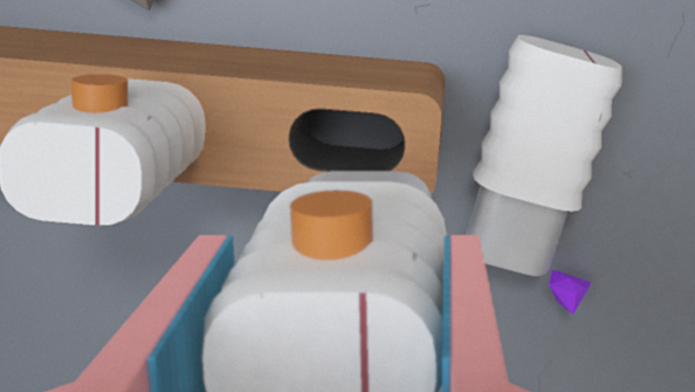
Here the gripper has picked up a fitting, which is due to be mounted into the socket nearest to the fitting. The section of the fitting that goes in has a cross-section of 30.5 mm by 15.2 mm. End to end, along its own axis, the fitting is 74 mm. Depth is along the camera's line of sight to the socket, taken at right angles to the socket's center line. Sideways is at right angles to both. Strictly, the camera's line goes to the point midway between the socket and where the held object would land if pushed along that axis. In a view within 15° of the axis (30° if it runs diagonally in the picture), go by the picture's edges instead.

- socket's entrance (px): (346, 142)
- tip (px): (366, 201)
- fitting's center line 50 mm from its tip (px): (339, 296)
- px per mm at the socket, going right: 3.4
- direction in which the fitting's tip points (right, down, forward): [0.00, -0.22, 0.98]
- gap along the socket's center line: 55.9 mm
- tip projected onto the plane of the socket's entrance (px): (387, 137)
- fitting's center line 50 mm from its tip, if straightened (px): (334, 296)
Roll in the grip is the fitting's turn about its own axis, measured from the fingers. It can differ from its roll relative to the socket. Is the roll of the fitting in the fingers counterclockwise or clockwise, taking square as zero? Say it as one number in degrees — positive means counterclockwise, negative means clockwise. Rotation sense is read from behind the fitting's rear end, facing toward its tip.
0
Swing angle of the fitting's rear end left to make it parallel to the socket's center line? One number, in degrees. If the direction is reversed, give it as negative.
+1
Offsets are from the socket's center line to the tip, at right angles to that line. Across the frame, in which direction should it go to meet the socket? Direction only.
left
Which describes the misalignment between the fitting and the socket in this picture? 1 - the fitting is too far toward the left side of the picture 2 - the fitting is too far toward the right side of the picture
2
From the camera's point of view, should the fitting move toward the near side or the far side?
Toward the far side.
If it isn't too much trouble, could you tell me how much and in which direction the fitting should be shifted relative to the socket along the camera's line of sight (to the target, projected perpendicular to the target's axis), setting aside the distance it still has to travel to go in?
6.0 mm away from the camera
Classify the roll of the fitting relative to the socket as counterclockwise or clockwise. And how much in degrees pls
counterclockwise, 5°
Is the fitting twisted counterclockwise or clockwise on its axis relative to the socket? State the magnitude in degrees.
counterclockwise, 5°
